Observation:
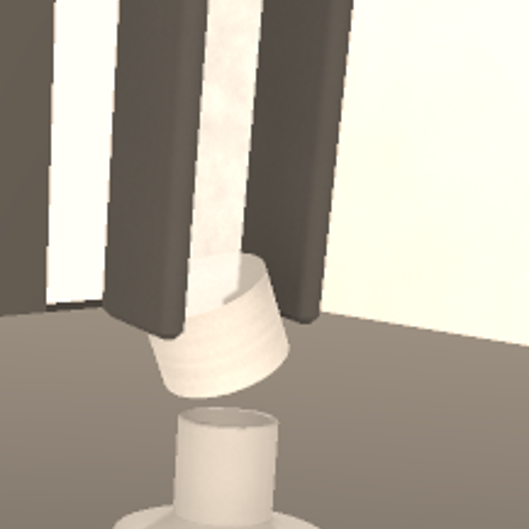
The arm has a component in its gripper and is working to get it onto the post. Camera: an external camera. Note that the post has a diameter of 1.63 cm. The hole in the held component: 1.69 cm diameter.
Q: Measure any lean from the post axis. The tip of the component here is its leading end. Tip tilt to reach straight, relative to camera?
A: 18° toward the camera.

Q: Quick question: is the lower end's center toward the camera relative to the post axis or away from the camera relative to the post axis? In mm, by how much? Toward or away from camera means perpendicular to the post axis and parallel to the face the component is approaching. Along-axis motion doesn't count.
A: toward, 2 mm

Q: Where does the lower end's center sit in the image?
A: (226, 364)

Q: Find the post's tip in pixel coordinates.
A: (228, 417)

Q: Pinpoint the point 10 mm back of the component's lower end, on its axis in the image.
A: (209, 309)

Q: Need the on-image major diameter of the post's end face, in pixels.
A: 100 px

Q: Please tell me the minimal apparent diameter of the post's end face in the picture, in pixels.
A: 20 px

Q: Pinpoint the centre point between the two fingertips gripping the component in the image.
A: (211, 318)

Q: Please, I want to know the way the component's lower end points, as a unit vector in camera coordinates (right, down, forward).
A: [0.30, 0.78, 0.54]

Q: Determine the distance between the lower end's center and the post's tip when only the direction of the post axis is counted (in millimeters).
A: 9 mm

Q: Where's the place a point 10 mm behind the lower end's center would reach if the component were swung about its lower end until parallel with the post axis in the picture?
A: (230, 301)

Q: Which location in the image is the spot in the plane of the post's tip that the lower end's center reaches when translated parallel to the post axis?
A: (223, 419)
